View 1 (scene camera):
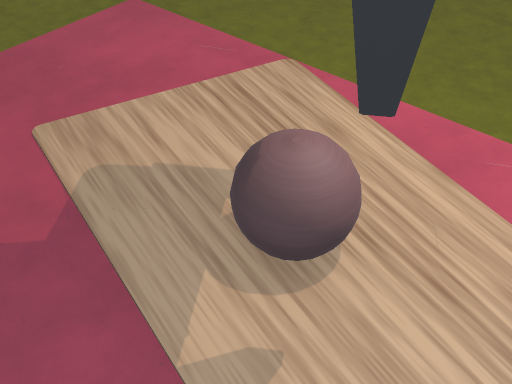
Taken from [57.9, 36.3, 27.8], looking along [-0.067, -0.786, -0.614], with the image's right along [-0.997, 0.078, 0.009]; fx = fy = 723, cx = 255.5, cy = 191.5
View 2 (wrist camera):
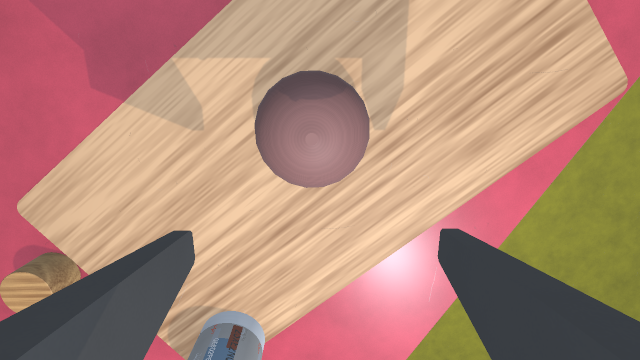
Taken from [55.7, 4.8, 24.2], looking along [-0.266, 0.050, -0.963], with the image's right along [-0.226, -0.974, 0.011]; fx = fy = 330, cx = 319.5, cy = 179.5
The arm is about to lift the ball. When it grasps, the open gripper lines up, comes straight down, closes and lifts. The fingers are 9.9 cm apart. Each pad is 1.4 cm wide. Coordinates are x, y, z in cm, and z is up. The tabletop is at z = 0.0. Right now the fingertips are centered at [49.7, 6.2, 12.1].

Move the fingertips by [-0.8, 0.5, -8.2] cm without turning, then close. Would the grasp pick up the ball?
No

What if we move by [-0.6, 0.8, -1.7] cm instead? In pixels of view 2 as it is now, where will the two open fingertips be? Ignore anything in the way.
[195, 242] and [410, 241]

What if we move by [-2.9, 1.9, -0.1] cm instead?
[175, 313] and [403, 311]

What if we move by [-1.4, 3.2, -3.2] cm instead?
[166, 254] and [359, 253]

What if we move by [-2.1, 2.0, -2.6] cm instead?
[187, 266] and [386, 265]
